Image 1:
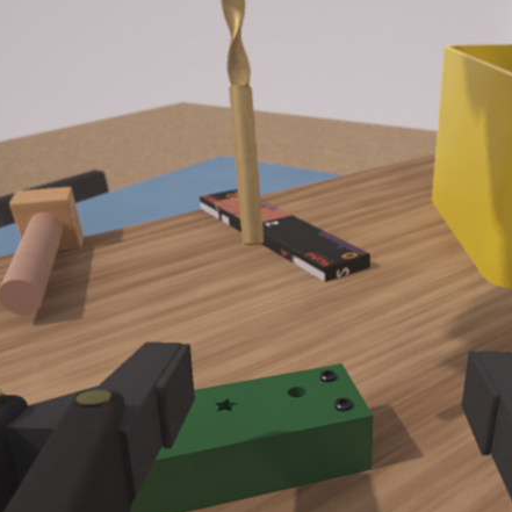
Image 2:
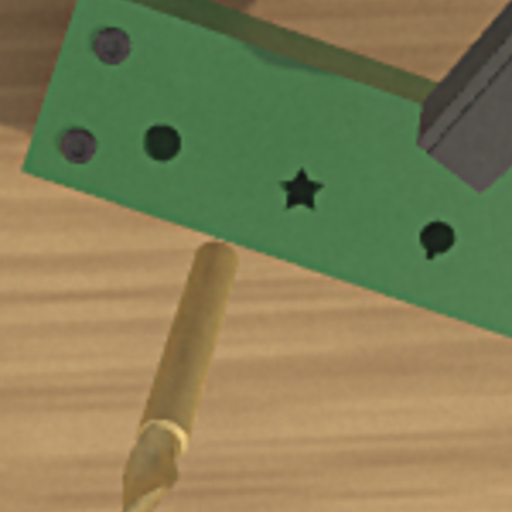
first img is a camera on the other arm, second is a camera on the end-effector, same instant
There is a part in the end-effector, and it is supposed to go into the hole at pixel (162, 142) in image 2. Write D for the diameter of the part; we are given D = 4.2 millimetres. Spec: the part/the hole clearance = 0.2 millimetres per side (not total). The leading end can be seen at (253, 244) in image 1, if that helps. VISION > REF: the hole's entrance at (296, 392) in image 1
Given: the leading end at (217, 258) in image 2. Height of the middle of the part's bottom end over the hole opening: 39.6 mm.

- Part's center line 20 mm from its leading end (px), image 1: (244, 135)
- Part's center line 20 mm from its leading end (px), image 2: (179, 381)
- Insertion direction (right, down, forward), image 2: [-0.01, -0.28, 0.96]
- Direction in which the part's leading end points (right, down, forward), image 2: [0.12, -0.46, 0.88]
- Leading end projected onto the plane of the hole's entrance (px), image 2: (228, 145)
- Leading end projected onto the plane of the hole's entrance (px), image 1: (269, 403)

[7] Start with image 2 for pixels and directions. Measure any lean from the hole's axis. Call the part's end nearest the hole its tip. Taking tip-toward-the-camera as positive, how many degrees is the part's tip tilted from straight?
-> 13 degrees

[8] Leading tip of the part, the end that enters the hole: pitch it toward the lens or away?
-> Away

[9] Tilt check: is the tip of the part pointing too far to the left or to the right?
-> right

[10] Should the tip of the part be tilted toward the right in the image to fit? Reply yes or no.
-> no

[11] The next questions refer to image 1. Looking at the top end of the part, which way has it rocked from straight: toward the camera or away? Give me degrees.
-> Away from the camera, 14°

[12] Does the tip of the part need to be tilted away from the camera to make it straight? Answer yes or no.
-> yes
